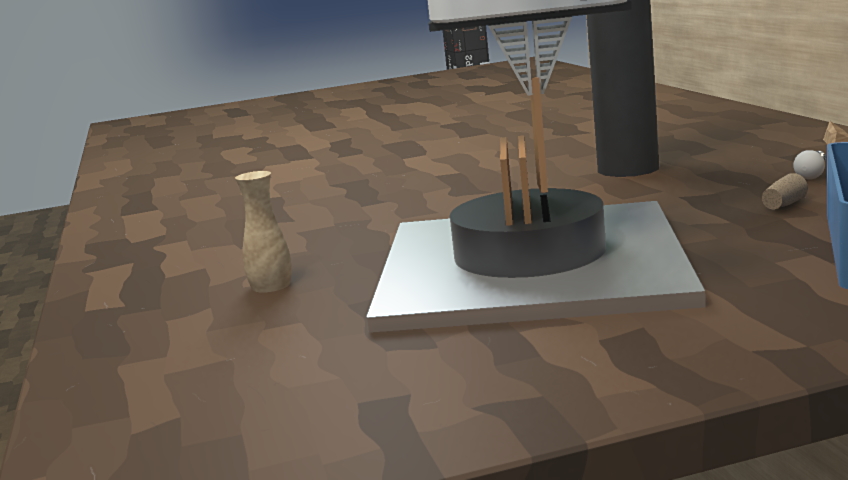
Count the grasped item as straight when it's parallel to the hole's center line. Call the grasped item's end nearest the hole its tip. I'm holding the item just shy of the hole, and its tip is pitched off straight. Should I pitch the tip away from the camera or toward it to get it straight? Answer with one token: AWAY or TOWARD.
AWAY
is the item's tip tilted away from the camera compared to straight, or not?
no
